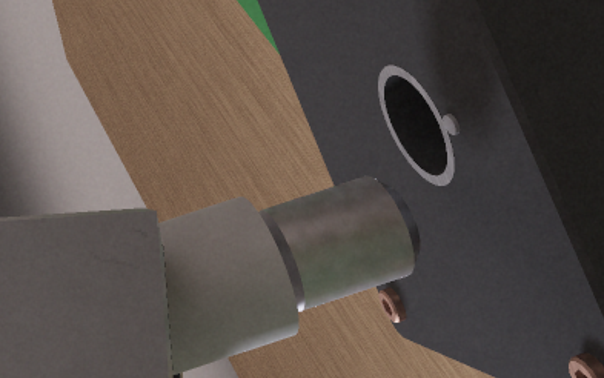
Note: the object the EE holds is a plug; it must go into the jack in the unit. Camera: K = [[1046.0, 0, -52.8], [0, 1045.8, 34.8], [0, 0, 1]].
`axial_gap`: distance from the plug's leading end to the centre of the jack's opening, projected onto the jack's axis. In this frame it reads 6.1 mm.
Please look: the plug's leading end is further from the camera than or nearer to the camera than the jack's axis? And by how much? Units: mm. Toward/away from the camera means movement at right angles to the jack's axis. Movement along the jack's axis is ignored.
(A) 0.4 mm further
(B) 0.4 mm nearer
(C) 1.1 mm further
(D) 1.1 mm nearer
D
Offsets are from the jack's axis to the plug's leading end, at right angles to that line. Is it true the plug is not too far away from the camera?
Yes
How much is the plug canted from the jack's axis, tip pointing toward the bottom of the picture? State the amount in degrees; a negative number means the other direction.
3
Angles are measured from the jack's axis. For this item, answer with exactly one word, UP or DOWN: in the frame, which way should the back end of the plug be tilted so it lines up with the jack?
DOWN
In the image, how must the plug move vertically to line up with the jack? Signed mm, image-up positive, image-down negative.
+8.1 mm
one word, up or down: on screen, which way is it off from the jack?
down
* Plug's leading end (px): [400, 220]
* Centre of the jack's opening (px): [414, 125]
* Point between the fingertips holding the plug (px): [76, 290]
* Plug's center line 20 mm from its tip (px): [207, 284]
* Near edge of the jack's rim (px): [435, 115]
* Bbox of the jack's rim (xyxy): [384, 75, 447, 175]
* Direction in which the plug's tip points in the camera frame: [0.95, -0.30, 0.03]
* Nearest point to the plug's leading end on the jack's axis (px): [359, 146]
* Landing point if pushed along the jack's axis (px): [457, 198]
